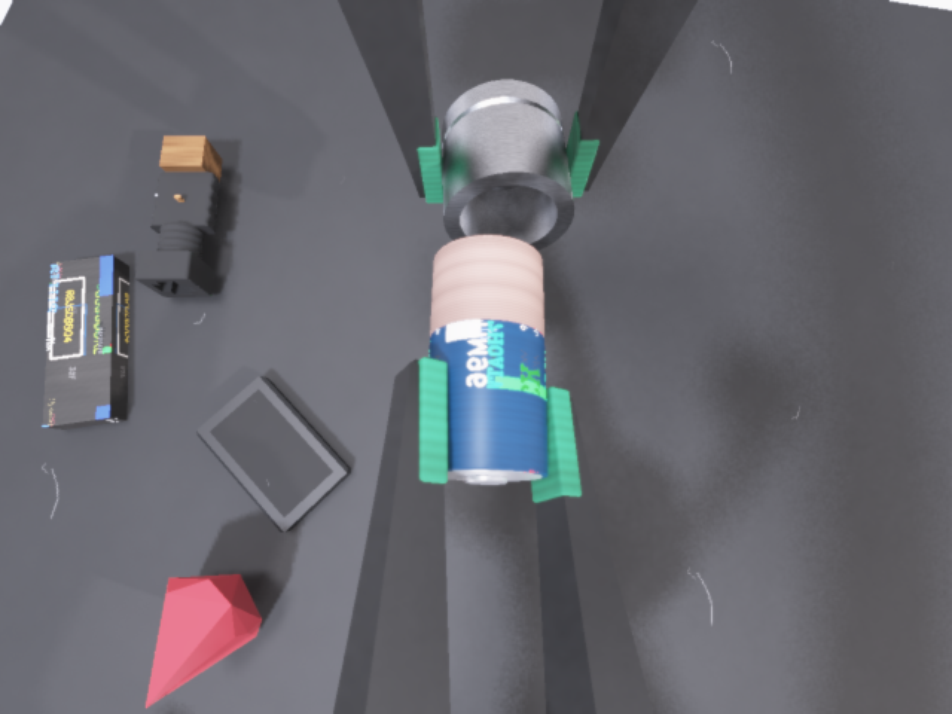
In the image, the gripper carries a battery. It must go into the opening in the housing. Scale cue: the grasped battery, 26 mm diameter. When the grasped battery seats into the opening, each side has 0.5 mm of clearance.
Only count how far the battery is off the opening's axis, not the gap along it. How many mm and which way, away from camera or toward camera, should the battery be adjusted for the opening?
11.6 mm away from the camera.
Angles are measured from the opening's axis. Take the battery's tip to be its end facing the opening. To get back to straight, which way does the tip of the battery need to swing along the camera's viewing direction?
Away from the camera
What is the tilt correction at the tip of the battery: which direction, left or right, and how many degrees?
Left, 4°
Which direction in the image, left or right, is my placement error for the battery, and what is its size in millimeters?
Left, 6.1 mm
